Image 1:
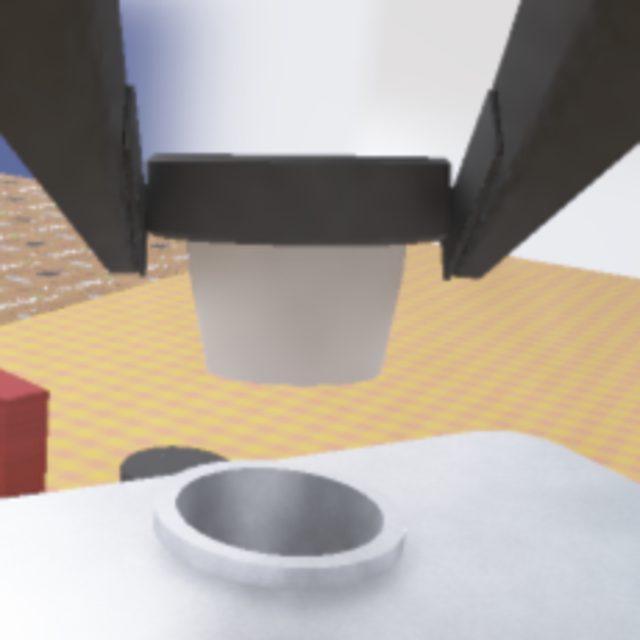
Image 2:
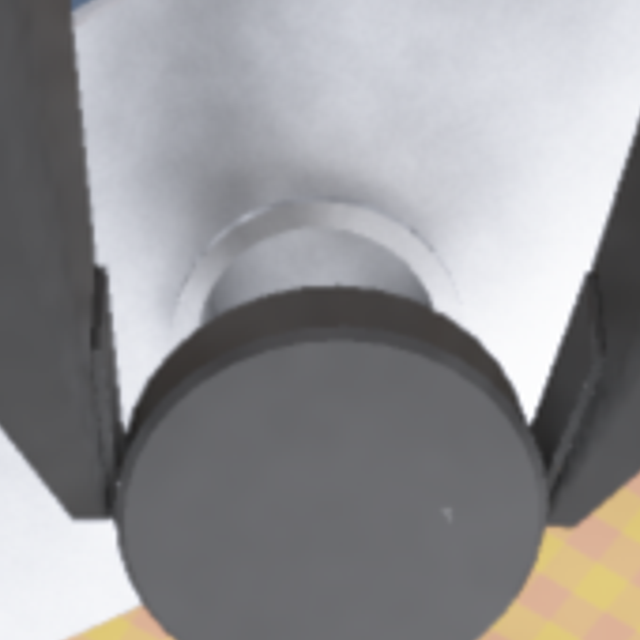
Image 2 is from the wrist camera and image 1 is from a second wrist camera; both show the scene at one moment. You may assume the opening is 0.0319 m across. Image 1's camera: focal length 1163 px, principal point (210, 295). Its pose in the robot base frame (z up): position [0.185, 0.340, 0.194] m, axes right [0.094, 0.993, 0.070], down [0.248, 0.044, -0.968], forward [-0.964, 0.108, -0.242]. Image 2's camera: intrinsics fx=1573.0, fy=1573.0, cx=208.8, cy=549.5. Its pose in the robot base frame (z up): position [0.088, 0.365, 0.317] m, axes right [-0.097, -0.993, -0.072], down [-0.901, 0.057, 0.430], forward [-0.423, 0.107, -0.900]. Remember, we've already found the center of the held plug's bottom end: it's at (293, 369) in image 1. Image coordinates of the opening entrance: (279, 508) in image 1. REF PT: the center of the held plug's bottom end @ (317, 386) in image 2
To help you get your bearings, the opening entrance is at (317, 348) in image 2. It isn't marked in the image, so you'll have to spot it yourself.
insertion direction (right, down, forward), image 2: [0.07, -0.43, 0.90]

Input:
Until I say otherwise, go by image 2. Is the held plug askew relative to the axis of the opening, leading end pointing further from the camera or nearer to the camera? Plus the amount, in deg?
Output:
nearer, 8 degrees

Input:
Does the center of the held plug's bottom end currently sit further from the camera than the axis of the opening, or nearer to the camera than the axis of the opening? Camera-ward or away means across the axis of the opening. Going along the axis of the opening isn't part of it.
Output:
nearer

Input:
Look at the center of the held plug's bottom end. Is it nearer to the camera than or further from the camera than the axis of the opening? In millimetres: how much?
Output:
nearer, 2.9 mm
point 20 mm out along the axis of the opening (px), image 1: (290, 383)

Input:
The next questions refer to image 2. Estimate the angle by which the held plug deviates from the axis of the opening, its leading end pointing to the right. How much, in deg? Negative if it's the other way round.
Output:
-3

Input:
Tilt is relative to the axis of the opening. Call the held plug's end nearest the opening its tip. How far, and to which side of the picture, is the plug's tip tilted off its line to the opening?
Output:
3° to the left
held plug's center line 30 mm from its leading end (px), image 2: (330, 524)
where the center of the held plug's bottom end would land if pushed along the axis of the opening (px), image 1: (279, 516)
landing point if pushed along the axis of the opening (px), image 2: (319, 326)
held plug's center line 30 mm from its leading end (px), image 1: (297, 161)
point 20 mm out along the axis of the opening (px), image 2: (315, 401)
